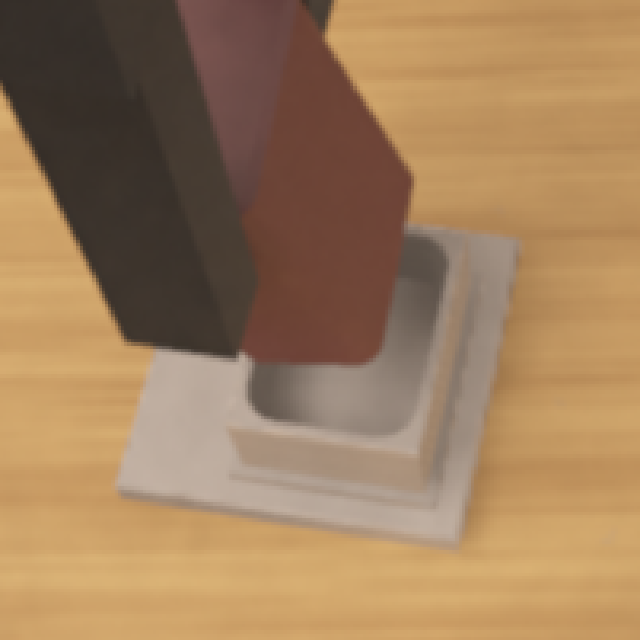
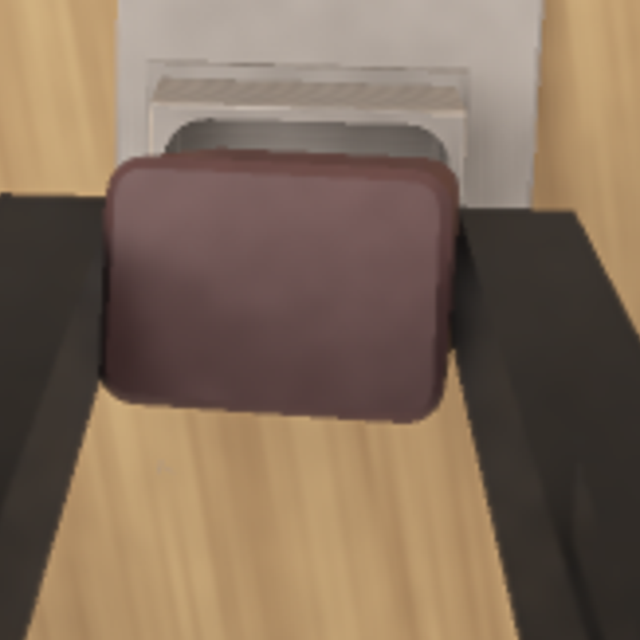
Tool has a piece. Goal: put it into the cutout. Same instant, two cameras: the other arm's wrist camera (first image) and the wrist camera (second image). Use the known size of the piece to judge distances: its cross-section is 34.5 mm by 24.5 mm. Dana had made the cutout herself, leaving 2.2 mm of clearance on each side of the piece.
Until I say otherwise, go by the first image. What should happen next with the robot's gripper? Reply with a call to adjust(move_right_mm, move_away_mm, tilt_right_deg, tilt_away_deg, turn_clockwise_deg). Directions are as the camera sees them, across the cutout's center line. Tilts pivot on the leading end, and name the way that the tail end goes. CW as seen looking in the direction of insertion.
adjust(0.7, -2.4, 16, 1, 0)
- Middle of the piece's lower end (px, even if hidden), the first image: (330, 266)
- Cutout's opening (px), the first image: (348, 326)
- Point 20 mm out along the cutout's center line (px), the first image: (333, 258)
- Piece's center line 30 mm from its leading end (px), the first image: (245, 165)
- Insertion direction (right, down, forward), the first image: [0.04, 0.34, 0.94]
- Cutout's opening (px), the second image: (304, 224)
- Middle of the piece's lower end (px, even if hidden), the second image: (320, 249)
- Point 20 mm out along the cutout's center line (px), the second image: (305, 276)
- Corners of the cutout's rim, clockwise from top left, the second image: (163, 117), (452, 125), (442, 329), (160, 320)
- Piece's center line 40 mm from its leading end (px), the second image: (279, 282)
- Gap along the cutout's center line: 14 mm
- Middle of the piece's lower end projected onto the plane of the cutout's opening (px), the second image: (319, 213)
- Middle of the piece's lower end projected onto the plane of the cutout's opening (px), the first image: (342, 314)

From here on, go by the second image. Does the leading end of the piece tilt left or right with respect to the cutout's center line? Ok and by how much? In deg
Right, 6 deg

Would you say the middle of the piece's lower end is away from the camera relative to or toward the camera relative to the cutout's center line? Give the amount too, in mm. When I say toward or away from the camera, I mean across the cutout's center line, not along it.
Toward, 1 mm

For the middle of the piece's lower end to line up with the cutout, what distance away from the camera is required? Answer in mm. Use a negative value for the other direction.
1

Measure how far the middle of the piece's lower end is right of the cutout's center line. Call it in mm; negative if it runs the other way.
2

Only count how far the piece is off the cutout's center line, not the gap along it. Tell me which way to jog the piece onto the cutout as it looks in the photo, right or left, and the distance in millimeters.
Left, 2 millimeters
